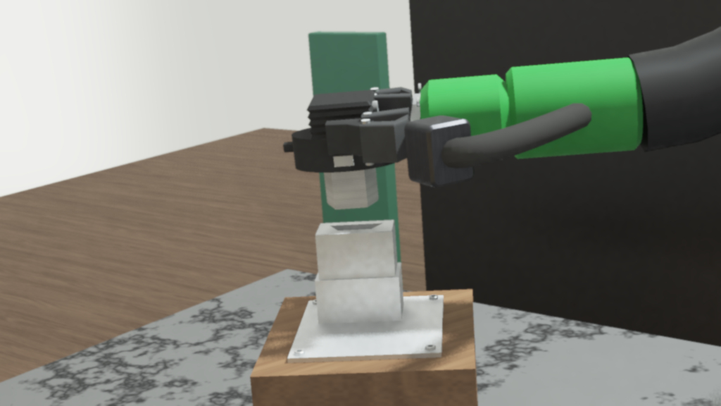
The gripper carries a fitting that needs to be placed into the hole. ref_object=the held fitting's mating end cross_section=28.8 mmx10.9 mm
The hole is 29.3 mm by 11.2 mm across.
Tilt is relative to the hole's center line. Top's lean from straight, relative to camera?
4° toward the camera.

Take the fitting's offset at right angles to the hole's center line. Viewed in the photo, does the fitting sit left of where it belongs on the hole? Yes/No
Yes

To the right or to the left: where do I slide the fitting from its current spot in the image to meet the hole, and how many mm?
To the right, 1 mm

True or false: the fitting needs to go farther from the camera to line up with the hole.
False

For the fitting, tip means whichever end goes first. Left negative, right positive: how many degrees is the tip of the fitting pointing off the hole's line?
2°

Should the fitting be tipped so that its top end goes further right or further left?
right
